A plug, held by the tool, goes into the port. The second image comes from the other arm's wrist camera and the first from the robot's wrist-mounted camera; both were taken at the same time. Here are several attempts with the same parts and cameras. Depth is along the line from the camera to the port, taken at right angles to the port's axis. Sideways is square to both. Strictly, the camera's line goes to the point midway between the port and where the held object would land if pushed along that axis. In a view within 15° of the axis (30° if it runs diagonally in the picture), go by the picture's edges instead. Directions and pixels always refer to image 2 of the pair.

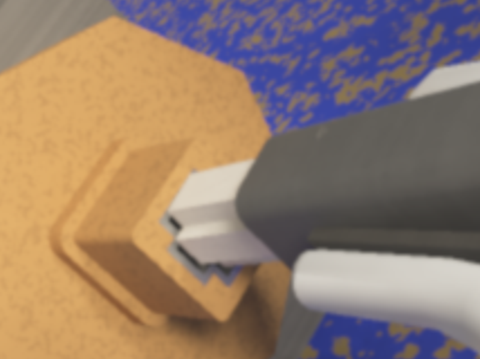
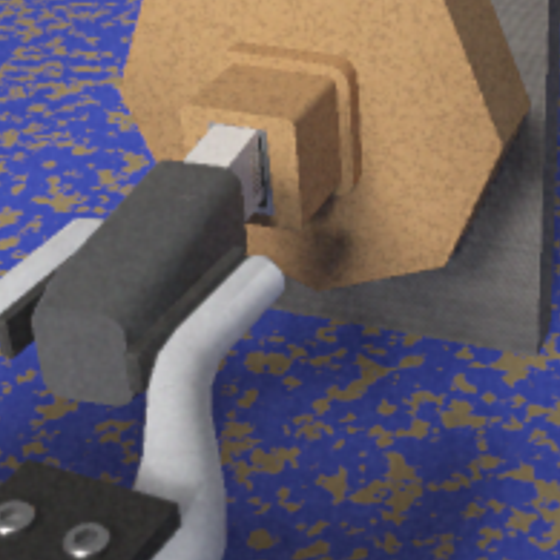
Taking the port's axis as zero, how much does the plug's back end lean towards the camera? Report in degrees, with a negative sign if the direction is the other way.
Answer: +4
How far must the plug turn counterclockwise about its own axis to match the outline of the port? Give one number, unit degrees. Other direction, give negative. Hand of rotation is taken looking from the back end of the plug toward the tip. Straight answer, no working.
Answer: +1
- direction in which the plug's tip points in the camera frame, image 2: [0.19, -0.52, 0.83]
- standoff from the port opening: 0.0 cm

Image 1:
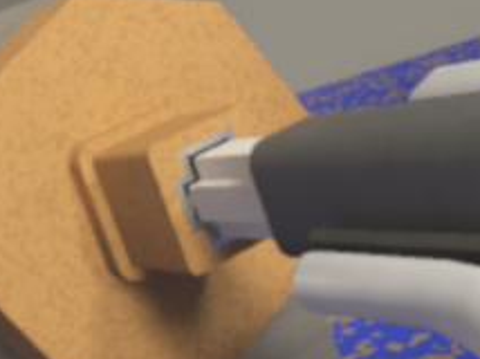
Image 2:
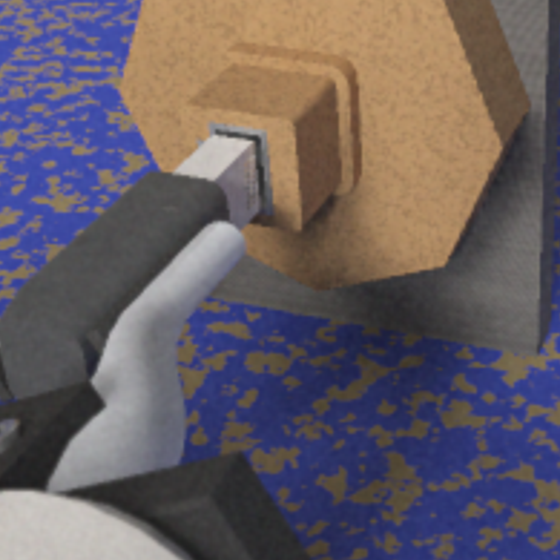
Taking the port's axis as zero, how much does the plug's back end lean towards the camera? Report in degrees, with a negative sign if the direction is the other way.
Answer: 0
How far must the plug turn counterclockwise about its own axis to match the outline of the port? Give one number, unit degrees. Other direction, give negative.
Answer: 0
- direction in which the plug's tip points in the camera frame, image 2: [0.28, -0.52, 0.81]
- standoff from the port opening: 0.1 cm

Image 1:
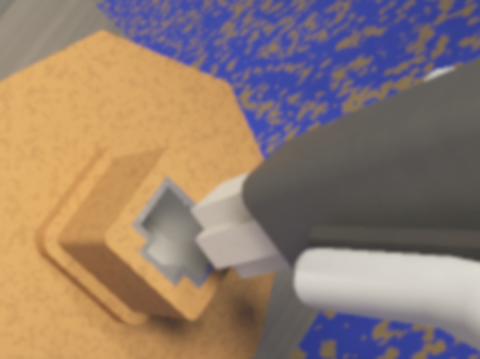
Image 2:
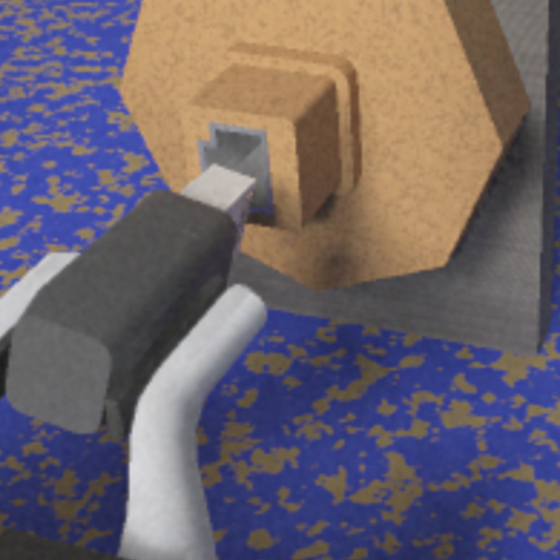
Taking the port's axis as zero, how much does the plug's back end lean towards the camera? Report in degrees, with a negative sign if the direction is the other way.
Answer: +9
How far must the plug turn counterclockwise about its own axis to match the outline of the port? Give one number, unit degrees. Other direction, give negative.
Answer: +14
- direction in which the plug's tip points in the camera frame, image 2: [0.18, -0.42, 0.89]
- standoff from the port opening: 0.8 cm

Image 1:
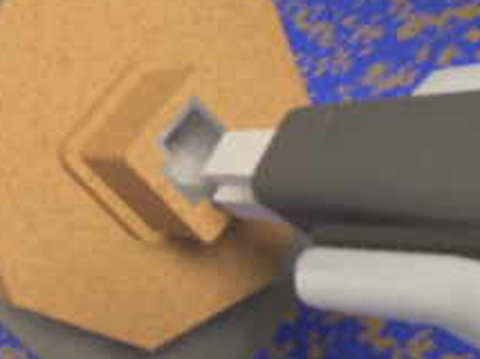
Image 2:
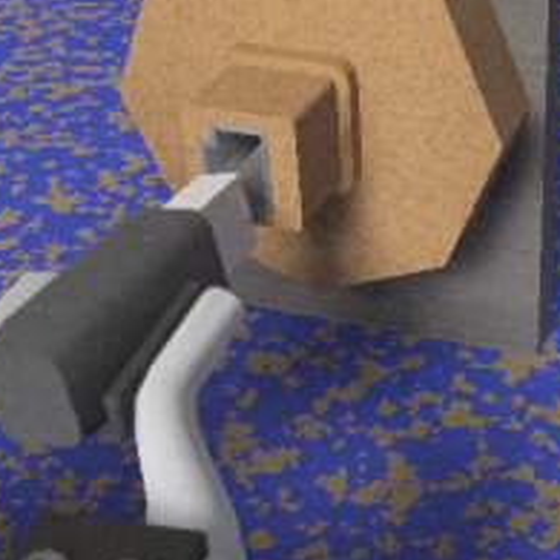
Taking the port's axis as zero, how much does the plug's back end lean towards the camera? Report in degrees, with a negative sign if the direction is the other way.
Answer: +1
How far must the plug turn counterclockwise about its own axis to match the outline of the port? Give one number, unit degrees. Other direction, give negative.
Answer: -11
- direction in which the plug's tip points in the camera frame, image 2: [0.28, -0.48, 0.83]
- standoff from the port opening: 0.5 cm

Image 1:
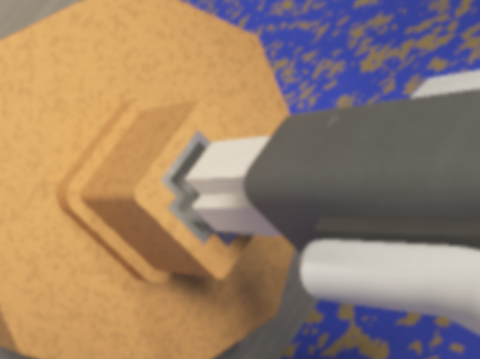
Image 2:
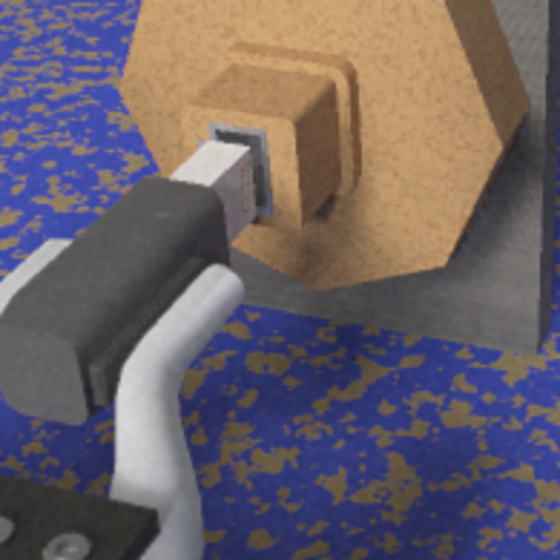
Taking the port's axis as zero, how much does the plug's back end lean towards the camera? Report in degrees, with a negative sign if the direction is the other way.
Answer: 0
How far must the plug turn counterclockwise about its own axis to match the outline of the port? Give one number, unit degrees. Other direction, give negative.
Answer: 0
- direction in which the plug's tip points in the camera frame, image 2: [0.28, -0.52, 0.81]
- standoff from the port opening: 0.3 cm

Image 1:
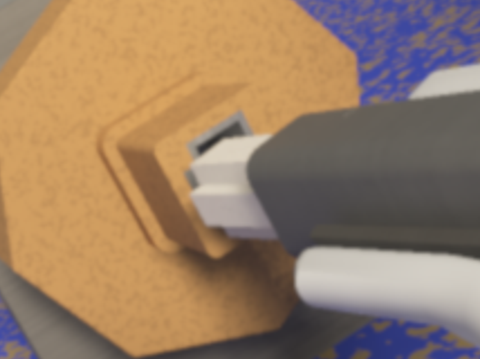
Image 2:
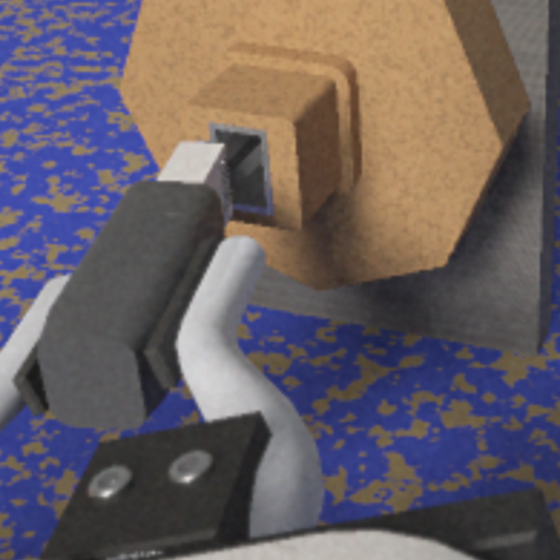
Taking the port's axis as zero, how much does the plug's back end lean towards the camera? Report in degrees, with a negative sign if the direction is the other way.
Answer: +8
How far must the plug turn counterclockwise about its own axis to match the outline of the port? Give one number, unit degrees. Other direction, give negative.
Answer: -1
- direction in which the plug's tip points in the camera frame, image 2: [0.07, -0.54, 0.84]
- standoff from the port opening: 0.4 cm
